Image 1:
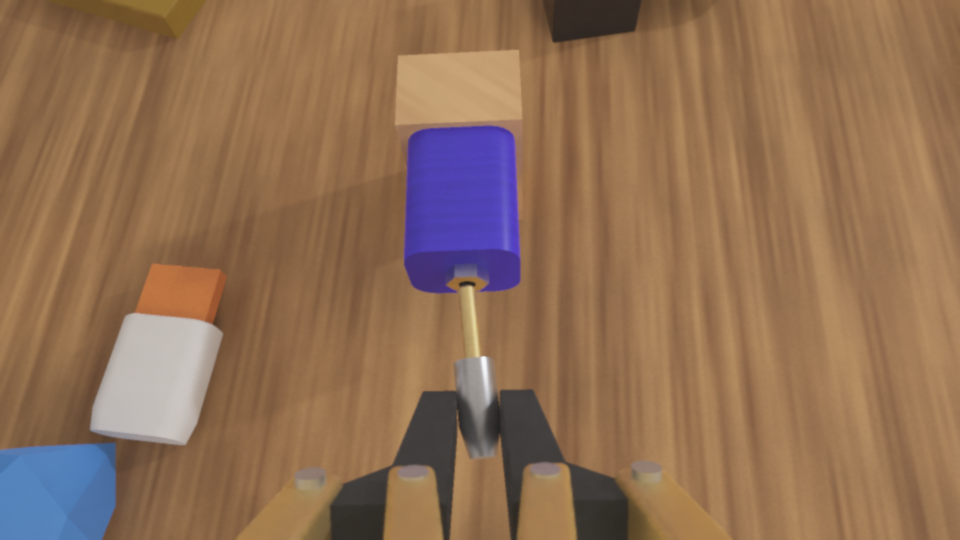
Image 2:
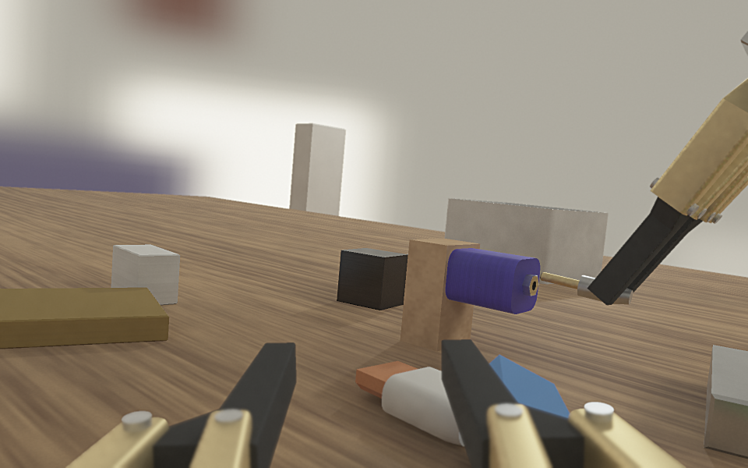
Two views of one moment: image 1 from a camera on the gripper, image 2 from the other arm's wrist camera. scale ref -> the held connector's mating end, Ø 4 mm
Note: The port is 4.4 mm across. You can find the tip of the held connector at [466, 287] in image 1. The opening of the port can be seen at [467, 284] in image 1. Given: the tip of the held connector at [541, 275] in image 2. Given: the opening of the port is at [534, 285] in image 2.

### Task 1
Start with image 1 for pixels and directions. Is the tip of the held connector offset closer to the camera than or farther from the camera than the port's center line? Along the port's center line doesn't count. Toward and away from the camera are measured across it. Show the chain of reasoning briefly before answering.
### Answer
Image 1: tip at [466, 287], port at [467, 284]
Image 2: tip at [541, 275], port at [534, 285]
Let g be the gap along the axis, d the offset away from image 1's camera, and s the offset to the right in image 1
s ≈ -0.2 mm
In image 1 it looks 0.6 mm out along the axis: 0.92 g + 0.4 d = 0.6
In image 2 it looks -4.9 mm across the axis (down is positive): 1.0 d - 0.08 s = -4.9
Solving: g = 2.8 mm, d = -4.9 mm
=> Closer
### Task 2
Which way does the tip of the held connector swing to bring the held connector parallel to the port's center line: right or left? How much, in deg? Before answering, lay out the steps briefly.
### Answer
Tip at [466, 287]
30 mm back along its center line: [479, 415]
If it were straight, that would be at [467, 414]
The difference has a component of 11.8 px right
At about 4.58 px/mm, that's 11.8 / 4.58 = 2.6 mm
Its back end leans asin(2.6 / 30) = 5° that way, so its tip points left
=> Right, 5 degrees
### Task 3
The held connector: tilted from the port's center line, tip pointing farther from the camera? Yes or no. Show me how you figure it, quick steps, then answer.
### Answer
If it were straight, the held connector would be seen about 67° from end-on
It's seen about 71° from end-on
Its back end leans 71 - 67 = 4° farther from the camera, so its tip points closer to the camera
=> No
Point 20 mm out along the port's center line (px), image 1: [467, 363]
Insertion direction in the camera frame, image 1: [-0.02, -0.91, 0.41]
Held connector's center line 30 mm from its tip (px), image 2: [608, 292]
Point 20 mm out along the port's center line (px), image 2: [576, 293]
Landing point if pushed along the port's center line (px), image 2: [535, 274]
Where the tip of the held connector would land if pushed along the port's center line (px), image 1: [466, 276]
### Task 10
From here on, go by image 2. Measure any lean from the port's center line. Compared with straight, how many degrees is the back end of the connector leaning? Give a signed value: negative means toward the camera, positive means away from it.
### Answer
+5°
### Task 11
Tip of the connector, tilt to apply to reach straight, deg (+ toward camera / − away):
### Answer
-5°
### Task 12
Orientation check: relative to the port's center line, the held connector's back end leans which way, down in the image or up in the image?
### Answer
Down
